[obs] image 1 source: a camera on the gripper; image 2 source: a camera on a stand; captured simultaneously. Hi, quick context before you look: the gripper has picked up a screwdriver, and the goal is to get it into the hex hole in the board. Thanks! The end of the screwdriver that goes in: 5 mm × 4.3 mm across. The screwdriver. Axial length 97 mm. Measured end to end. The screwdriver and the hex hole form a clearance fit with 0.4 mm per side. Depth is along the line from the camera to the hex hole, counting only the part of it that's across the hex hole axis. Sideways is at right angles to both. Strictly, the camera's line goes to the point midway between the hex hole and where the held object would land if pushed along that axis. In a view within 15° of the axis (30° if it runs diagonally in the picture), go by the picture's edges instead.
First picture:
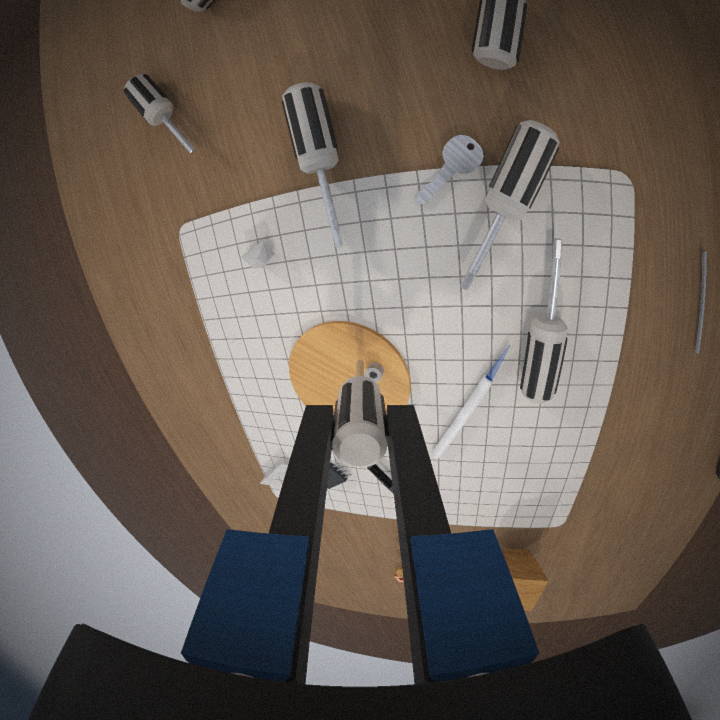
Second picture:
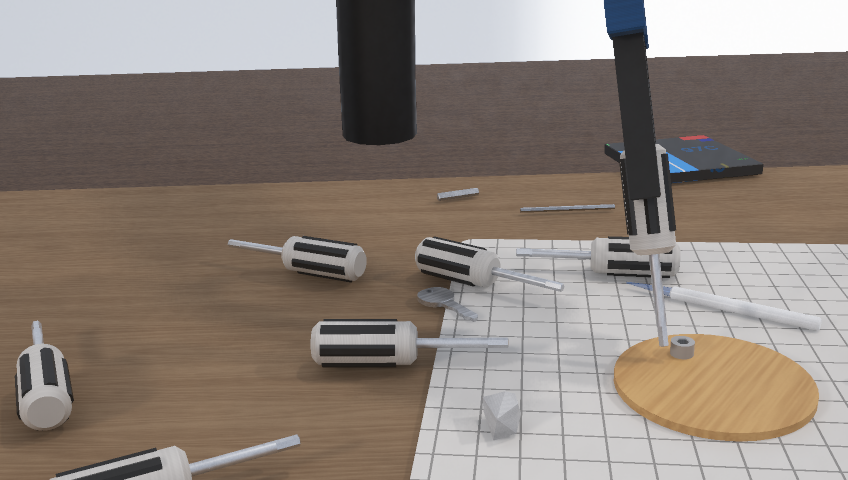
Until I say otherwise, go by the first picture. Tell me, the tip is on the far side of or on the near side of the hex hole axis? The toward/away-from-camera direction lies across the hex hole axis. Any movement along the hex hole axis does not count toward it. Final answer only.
near side
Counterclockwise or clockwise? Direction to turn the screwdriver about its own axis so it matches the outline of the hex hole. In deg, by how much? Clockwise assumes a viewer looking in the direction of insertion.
Can't tell exactly from this view: somewhere between 46° clockwise and 15° clockwise. A closer look or another angle would help.
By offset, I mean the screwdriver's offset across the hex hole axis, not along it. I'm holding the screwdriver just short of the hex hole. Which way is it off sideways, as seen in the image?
Left.
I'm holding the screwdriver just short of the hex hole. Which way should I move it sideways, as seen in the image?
Right.
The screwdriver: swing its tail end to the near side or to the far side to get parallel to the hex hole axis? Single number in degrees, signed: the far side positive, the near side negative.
16
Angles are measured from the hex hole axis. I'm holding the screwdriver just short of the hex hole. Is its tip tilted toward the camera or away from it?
Away from the camera.
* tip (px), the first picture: [359, 362]
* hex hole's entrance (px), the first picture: [373, 375]
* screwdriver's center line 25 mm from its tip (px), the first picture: [359, 377]
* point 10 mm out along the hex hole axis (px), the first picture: [368, 383]
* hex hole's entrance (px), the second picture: [682, 341]
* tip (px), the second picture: [664, 346]
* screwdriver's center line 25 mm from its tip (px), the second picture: [658, 295]
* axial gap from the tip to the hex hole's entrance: 0.8 mm
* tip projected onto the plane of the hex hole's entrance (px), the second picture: [663, 347]
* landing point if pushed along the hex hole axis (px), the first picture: [360, 361]
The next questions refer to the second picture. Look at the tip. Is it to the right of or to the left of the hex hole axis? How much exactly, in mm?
8.6 mm left
